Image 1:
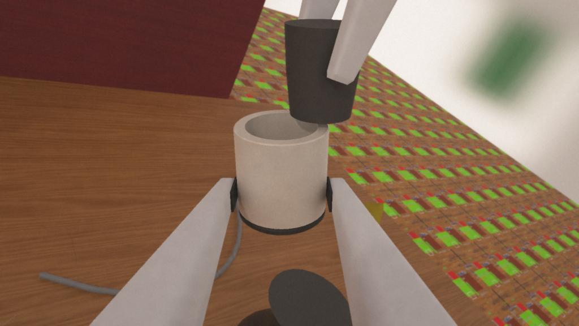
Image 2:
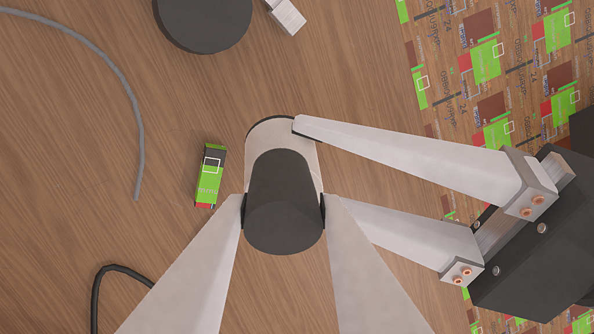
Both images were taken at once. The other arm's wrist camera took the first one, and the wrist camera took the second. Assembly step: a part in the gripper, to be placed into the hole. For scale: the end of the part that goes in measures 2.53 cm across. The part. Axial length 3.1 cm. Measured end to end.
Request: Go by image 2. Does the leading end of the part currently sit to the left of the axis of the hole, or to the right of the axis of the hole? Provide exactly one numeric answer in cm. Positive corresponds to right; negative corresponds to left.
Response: -0.1

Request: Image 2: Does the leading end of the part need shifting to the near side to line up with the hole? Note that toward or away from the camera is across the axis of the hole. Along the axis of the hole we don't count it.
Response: no

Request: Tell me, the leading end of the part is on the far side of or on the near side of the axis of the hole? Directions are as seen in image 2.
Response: near side

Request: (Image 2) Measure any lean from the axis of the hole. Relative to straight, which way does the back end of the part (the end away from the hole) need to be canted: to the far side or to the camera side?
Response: Far side

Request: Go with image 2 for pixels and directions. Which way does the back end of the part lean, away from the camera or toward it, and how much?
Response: Toward the camera, 2 degrees.

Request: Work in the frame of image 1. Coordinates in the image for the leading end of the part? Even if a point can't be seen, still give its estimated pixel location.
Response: [320, 113]

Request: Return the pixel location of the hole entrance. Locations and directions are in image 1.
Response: [281, 125]

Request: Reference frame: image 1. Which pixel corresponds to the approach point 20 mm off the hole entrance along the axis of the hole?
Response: [280, 68]

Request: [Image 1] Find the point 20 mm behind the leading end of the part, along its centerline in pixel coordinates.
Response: [323, 57]

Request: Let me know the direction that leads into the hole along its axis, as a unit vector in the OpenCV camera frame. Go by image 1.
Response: [0.00, 0.89, 0.45]

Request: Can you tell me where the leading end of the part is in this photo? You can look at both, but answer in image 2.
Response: [280, 170]

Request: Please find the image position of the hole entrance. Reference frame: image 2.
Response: [283, 194]

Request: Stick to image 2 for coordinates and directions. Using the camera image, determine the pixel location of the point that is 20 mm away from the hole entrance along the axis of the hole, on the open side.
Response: [286, 231]

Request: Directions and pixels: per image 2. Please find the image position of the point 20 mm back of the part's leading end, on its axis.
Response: [282, 206]

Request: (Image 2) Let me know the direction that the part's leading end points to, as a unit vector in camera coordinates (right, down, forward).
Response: [-0.06, -0.63, 0.77]

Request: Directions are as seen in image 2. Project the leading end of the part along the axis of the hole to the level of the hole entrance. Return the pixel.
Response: [280, 167]

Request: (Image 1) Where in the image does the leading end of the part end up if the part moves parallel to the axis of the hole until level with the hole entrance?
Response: [320, 119]

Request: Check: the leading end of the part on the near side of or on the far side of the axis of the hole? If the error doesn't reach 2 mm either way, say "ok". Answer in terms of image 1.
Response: far side

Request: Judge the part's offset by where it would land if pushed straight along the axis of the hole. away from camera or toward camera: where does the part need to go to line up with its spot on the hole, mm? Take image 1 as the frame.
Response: toward camera, 7 mm
